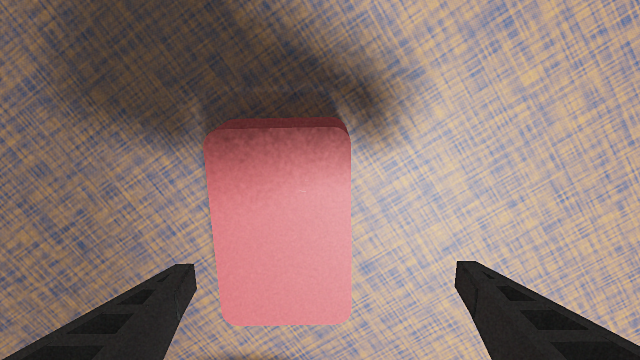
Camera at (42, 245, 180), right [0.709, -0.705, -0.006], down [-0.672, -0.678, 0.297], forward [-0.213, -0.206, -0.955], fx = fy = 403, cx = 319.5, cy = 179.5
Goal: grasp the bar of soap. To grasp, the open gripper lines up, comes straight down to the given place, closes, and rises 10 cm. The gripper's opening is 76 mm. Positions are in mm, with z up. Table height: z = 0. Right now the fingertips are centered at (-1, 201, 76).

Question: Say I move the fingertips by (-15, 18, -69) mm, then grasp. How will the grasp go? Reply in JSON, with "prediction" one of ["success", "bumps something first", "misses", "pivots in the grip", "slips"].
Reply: {"prediction": "success"}

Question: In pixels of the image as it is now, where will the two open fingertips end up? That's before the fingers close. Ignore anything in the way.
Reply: (189, 192) and (355, 190)

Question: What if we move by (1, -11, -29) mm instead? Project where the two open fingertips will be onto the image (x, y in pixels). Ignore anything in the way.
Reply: (243, 252) and (451, 249)

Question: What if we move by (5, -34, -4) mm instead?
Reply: (293, 326) and (532, 324)

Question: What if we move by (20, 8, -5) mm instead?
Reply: (223, 205) and (486, 202)

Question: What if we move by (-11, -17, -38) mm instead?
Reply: (238, 270) and (430, 268)
